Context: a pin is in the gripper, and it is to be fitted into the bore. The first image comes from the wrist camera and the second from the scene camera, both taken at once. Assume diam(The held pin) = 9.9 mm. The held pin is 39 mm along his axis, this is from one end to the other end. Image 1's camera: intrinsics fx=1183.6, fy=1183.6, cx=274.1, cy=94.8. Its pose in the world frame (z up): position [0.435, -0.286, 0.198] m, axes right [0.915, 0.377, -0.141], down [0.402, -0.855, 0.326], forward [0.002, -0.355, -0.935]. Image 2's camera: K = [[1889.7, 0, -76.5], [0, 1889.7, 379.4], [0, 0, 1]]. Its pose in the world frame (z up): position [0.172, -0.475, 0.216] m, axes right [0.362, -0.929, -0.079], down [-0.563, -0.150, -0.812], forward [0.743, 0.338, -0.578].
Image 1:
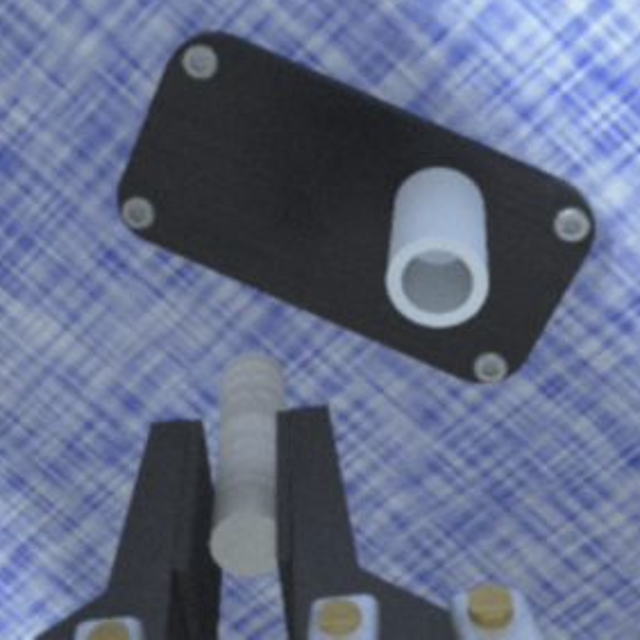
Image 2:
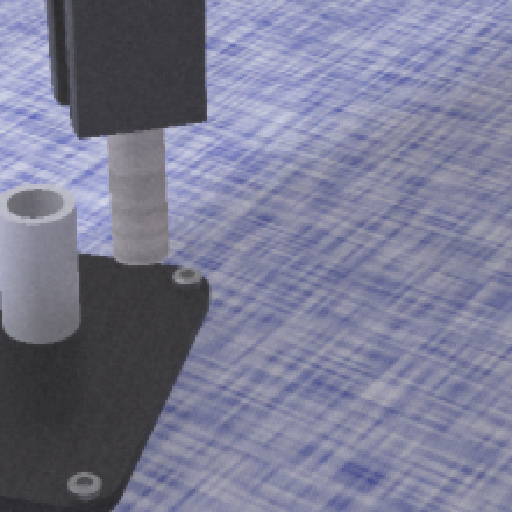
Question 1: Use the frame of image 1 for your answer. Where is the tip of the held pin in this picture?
(253, 379)
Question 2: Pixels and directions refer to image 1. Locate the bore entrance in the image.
(437, 282)
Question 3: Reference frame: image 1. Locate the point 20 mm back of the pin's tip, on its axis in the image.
(251, 454)
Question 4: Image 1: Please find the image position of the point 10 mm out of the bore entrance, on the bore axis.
(436, 314)
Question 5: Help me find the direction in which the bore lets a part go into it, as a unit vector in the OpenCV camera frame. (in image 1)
[0.14, -0.33, 0.93]
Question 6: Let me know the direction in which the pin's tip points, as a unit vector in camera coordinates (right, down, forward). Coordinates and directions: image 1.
[0.00, -0.32, 0.95]
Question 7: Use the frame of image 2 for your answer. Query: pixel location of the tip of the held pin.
(141, 254)
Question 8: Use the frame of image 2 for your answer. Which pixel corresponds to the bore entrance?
(35, 203)
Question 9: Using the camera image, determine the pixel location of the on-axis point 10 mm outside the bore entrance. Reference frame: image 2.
(32, 157)
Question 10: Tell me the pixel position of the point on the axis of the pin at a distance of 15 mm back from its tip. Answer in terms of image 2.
(137, 176)
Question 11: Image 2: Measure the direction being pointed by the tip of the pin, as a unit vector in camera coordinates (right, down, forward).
[0.10, 0.88, 0.46]
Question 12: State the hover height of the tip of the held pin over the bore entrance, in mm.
4.3
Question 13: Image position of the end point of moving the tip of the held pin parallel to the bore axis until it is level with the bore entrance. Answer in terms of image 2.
(141, 274)
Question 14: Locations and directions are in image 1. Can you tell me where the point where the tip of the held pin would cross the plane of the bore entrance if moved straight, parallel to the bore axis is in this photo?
(257, 364)
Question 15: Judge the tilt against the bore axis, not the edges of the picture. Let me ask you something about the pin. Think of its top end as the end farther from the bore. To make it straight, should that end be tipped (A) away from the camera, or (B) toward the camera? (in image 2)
B
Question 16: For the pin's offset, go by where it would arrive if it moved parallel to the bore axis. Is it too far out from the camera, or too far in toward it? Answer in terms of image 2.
Too far in toward the camera, 27.0 mm.
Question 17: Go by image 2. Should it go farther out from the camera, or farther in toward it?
Farther out from the camera, 27.0 mm.
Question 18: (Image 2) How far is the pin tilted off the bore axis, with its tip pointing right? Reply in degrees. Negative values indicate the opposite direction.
1
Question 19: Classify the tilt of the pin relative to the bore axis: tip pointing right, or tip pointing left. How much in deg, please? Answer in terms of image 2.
1 degree right
